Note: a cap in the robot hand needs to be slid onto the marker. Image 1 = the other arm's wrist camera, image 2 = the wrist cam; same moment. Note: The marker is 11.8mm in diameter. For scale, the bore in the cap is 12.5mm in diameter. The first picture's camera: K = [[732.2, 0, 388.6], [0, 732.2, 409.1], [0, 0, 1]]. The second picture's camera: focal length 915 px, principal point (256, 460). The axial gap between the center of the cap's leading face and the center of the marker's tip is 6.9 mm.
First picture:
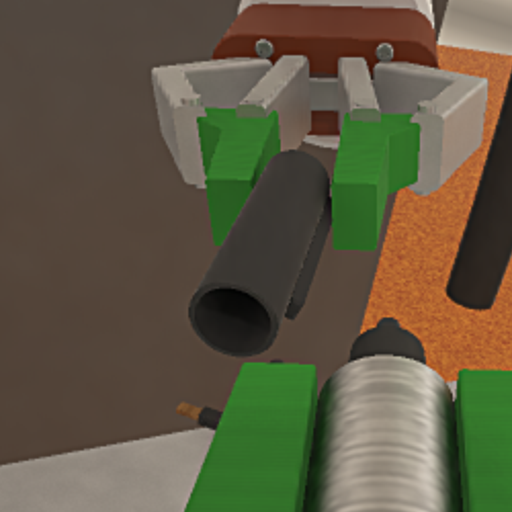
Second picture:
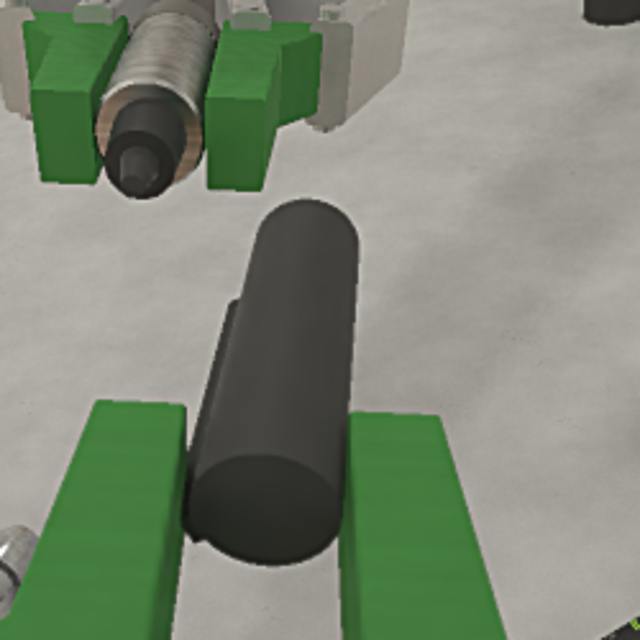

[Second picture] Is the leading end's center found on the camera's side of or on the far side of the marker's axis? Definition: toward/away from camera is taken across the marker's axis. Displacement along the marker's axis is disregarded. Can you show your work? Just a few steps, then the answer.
The second picture: leading end at (307, 247), marker at (132, 187)
The first picture: leading end at (232, 321), marker at (388, 326)
Let g be the gap along the axis, d the offset away from the second picture's camera, and s the offset to the right in the second picture
s ≈ 25.2 mm
In the second picture it looks -0.9 mm out along the axis: 0.43 g + 0.88 d - 0.19 s = -0.9
In the first picture it looks 0.1 mm out along the axis: 0.56 g - 0.82 d - 0.11 s = 0.1
Solving: g = 6.8 mm, d = 1.1 mm
Final answer: far side

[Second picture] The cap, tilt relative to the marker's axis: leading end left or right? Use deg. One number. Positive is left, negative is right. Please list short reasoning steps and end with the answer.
Leading end at (307, 247)
50 mm back along its center line: (268, 489)
If it were straight, that would be at (309, 492)
The difference has a component of 40.5 px left
At about 10.28 px/mm, that's 40.5 / 10.28 = 3.9 mm
Its rear end leans asin(3.9 / 50) = 4° that way, so its leading end points right
Final answer: -4
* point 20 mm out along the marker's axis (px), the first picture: (390, 260)
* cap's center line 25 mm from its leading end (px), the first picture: (267, 246)
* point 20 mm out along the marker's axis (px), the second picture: (110, 255)
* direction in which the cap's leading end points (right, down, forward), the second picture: [0.12, -0.64, 0.76]
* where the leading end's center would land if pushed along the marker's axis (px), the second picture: (306, 224)
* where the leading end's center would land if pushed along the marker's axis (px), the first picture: (224, 346)

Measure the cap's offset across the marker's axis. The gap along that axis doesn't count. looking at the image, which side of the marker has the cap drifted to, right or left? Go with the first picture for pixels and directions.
left

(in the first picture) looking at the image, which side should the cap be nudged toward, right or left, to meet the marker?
right
